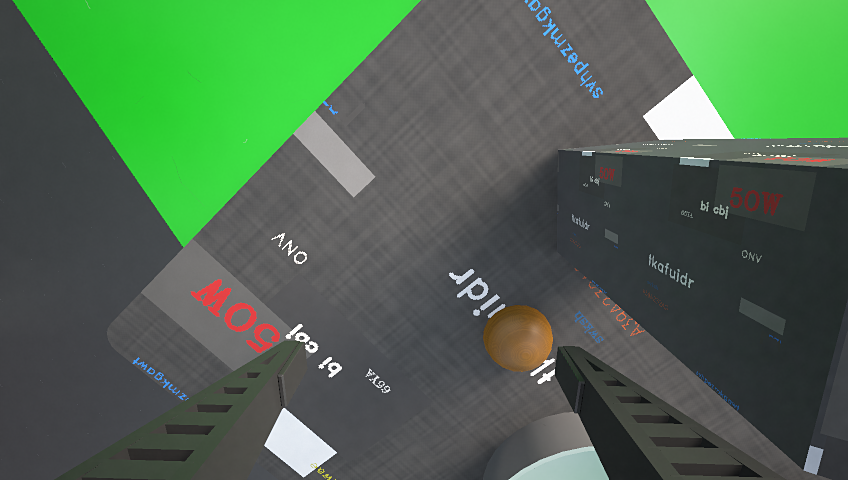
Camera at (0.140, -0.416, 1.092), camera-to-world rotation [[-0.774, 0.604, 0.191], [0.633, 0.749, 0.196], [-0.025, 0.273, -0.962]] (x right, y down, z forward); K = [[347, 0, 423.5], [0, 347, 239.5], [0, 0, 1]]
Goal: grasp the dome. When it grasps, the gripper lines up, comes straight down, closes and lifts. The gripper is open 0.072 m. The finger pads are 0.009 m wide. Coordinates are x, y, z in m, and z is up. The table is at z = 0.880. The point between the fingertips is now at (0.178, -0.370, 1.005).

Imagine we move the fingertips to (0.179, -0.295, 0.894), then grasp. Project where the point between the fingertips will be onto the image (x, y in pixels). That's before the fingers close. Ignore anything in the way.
(504, 334)

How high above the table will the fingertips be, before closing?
0.014 m

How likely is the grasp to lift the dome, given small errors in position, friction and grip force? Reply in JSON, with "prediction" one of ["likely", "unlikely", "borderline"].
{"prediction": "borderline"}
